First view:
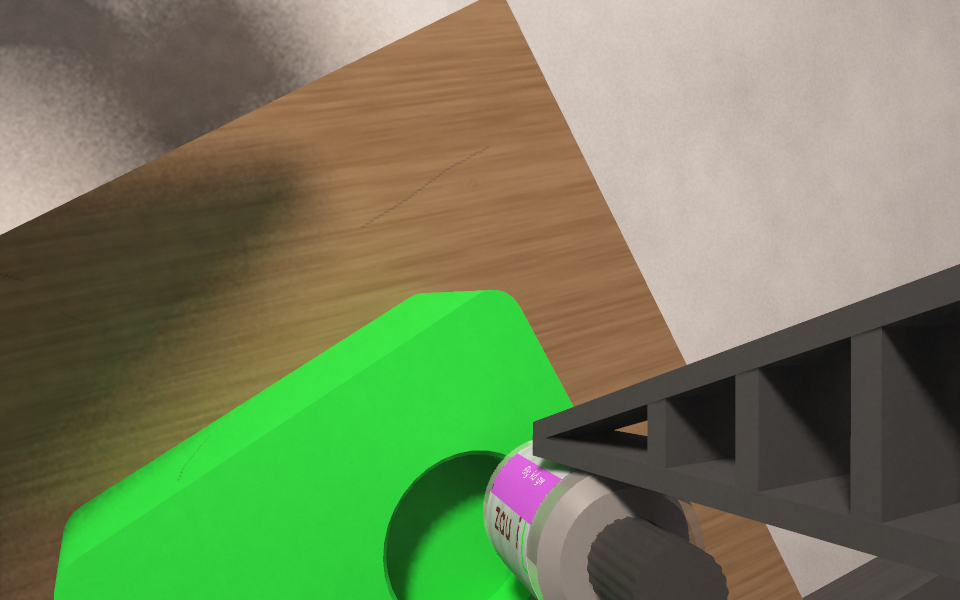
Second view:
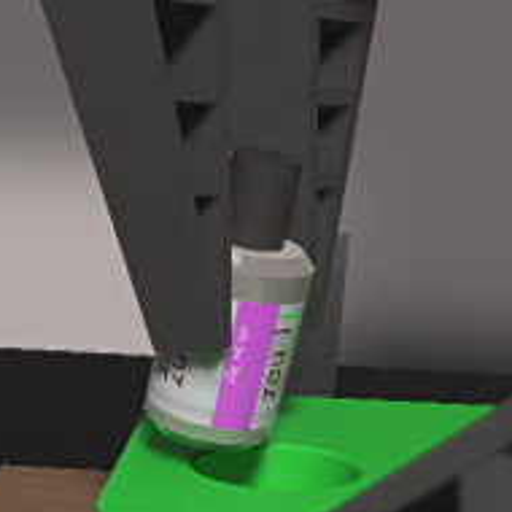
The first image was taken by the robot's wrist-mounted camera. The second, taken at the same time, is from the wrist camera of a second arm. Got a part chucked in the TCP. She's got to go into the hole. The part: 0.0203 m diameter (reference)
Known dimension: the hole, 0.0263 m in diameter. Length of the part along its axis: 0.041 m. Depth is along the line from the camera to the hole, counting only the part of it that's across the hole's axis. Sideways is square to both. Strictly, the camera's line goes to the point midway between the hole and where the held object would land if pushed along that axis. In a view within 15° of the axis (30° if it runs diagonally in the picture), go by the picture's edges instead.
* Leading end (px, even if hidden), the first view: [547, 504]
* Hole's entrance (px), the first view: [474, 545]
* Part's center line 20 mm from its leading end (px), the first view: [598, 540]
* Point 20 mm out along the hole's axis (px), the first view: [541, 588]
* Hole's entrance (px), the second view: [275, 465]
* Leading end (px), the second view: [205, 429]
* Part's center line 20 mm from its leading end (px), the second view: [234, 304]
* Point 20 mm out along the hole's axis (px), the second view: [285, 336]
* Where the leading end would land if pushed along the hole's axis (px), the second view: [203, 461]
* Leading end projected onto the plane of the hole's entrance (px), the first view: [530, 497]

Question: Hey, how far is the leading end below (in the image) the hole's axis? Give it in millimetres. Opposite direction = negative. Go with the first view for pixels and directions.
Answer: -10.0

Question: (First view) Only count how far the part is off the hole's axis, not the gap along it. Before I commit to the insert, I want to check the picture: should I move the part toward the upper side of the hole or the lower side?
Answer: Move it toward the lower side in the picture.

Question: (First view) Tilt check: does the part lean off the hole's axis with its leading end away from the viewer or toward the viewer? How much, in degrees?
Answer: 11 deg away

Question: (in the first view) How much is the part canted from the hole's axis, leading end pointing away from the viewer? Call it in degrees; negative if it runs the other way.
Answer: 11

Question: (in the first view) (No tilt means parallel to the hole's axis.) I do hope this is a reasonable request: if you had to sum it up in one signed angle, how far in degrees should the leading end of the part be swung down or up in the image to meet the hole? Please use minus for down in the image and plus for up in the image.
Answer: -5°

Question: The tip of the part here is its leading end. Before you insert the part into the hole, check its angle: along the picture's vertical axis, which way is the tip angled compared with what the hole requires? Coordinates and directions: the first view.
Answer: Up

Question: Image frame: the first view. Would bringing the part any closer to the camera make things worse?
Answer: No

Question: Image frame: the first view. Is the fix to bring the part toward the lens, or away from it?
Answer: Toward the lens, 5.0 mm.

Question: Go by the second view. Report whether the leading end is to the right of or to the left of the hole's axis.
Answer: Left

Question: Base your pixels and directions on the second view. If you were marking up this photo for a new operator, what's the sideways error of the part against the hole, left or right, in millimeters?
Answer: Left, 11.2 mm
